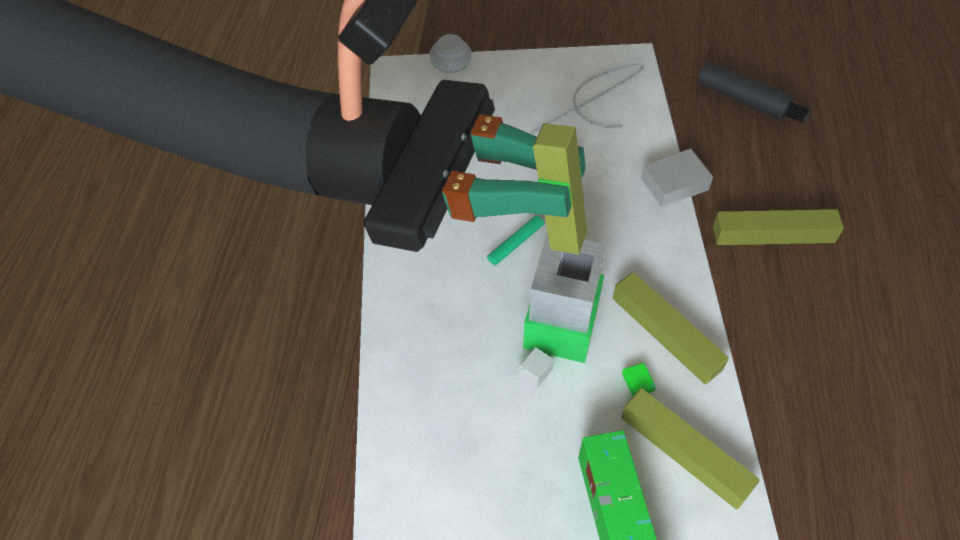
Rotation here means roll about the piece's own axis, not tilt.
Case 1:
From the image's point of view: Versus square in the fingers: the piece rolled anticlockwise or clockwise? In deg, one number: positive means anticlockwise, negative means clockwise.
0
